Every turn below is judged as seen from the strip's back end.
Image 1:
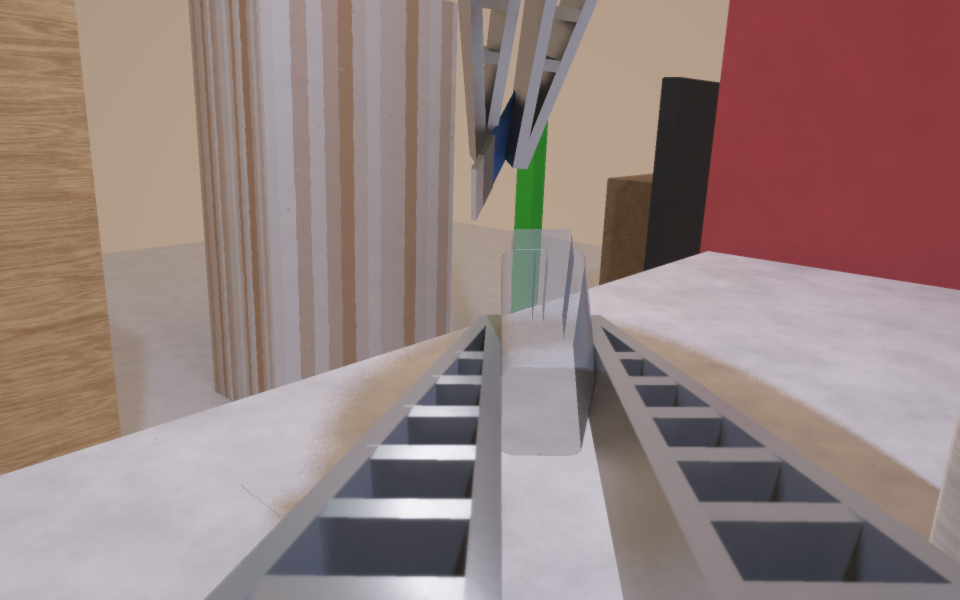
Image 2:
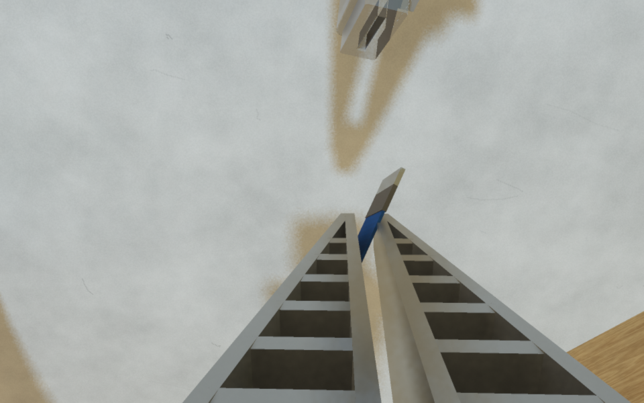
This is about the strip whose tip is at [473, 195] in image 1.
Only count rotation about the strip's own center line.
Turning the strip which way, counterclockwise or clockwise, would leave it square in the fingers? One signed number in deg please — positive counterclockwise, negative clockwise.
+13
